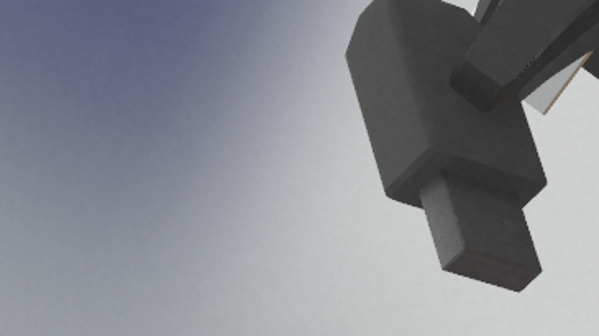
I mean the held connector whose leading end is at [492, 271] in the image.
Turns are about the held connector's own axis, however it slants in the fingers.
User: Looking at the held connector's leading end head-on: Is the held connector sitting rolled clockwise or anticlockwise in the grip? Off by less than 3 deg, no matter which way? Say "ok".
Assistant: Clockwise

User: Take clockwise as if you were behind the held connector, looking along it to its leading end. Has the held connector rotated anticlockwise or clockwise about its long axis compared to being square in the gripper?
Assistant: Anticlockwise

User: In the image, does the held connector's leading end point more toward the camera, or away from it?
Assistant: Toward
